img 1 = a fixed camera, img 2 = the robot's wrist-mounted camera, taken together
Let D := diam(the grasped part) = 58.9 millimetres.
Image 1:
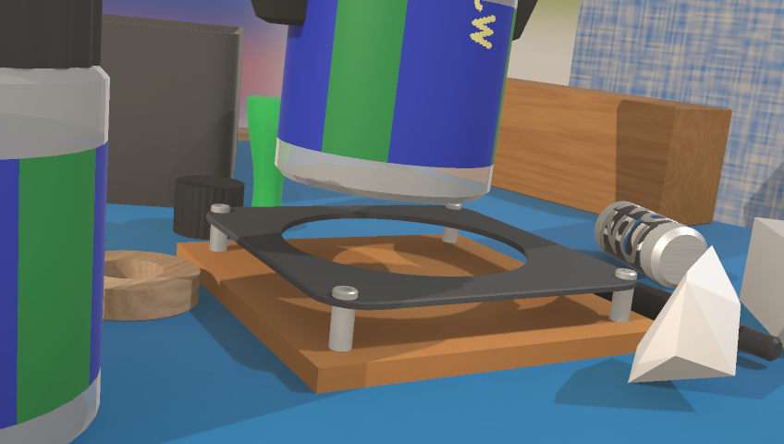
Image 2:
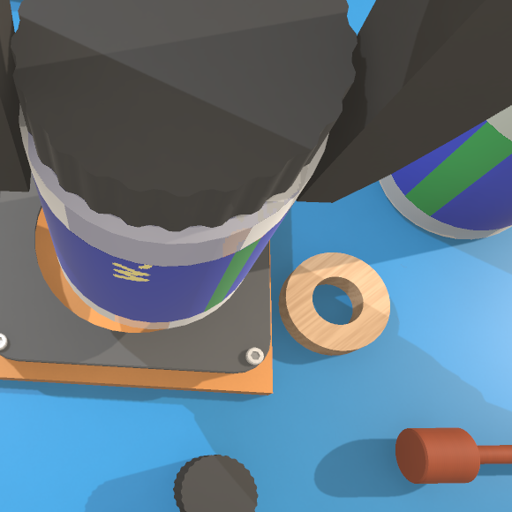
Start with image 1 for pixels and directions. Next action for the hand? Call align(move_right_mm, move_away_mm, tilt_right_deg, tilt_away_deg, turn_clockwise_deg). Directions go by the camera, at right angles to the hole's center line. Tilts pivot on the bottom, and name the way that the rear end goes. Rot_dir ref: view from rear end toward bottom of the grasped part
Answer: align(7.9, -3.8, -1, -1, 0)
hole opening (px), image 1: (404, 240)
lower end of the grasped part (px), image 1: (381, 182)
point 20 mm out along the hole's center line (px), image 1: (412, 168)
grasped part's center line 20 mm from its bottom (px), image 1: (390, 109)
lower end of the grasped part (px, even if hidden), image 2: (153, 237)
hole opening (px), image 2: (135, 235)
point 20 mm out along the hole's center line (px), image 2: (139, 206)
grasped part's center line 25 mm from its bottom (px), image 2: (159, 194)
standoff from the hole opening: 14.9 mm
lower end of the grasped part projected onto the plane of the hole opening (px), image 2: (148, 256)
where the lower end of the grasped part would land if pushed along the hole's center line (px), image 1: (376, 234)
